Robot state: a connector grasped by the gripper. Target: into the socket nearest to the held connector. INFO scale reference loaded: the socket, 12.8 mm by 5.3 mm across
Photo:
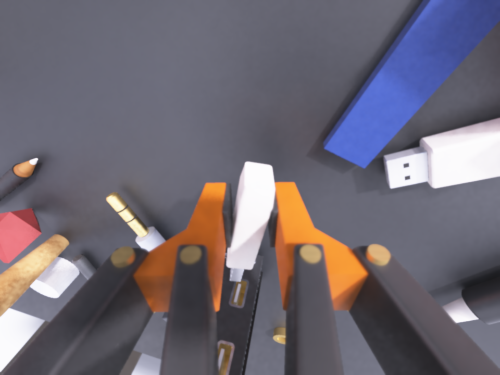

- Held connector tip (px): (235, 268)
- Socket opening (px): (239, 292)
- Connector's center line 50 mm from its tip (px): (259, 176)
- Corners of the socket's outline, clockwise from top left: (237, 279), (247, 281), (241, 306), (230, 303)
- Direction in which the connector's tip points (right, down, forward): [-0.18, 0.77, 0.61]
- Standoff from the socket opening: 21 mm
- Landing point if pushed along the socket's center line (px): (234, 293)
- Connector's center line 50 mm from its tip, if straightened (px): (241, 173)
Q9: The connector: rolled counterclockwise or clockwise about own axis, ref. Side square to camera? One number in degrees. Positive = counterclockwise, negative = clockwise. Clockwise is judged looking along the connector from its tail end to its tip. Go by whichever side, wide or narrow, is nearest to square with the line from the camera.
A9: 10
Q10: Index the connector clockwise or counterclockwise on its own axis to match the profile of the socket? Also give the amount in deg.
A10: Clockwise, 12 degrees
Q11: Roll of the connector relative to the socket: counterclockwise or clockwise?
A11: Counterclockwise
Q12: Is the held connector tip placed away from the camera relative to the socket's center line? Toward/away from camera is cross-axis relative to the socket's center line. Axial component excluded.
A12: No
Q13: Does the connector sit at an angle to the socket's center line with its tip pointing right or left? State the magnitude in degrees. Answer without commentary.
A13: Left, 6 degrees
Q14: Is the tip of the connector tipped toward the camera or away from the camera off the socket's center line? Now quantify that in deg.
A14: Away, 1 degree
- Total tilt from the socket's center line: 6 degrees
